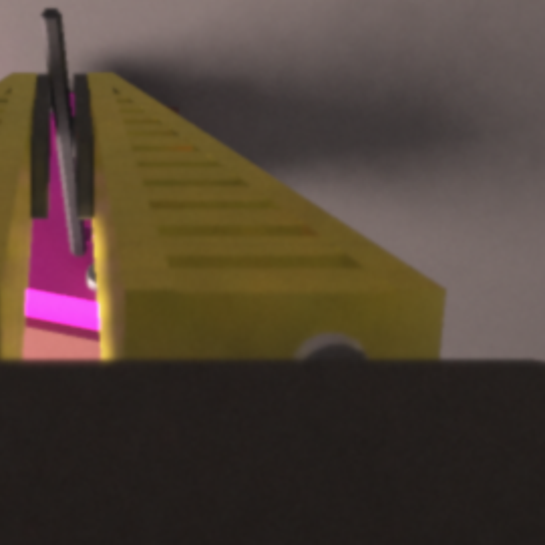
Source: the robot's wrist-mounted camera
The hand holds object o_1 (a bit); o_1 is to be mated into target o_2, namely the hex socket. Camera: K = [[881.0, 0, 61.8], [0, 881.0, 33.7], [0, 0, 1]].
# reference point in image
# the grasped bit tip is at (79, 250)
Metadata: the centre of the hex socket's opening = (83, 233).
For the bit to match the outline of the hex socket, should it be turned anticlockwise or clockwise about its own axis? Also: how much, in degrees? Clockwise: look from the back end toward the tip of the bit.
Unclear from this view: probably between 27 degrees clockwise and 9 degrees anticlockwise. I'd look again from closer, or from another side.
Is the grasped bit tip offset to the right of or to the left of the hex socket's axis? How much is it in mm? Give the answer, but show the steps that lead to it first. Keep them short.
Tip at (79, 250), hex socket at (83, 233)
Gap along the axis ≈ 2.2 mm
Pushed straight in, it lands at (79, 257)
Its miss has a component of 5.0 px to the left
Scale that way ≈ 4.9 px/mm
Offset = 5.0 / 4.9 = 1.0 mm
=> 1.0 mm left
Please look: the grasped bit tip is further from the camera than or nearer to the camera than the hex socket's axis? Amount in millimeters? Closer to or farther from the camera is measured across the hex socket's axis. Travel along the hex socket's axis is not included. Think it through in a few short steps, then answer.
Tip at (79, 250), hex socket at (83, 233)
Gap along the axis ≈ 2.2 mm
Pushed straight in, it lands at (79, 257)
Its miss has a component of 24.1 px nearer to the camera
Scale that way ≈ 4.13 px/mm
Offset = 24.1 / 4.13 = 5.8 mm
=> 5.8 mm nearer
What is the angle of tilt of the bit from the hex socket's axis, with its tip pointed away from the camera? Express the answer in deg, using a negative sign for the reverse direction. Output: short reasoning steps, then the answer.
If it were straight, the bit would be seen about 35° from end-on
It's seen about 33° from end-on
Its back end leans 35 - 33 = 2° nearer to the camera, so its tip points further from the camera
=> +2
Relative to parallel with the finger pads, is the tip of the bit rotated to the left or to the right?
right
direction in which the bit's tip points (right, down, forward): [0.08, 0.72, 0.68]
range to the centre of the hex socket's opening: 18.6 cm
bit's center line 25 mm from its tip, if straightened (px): (77, 169)
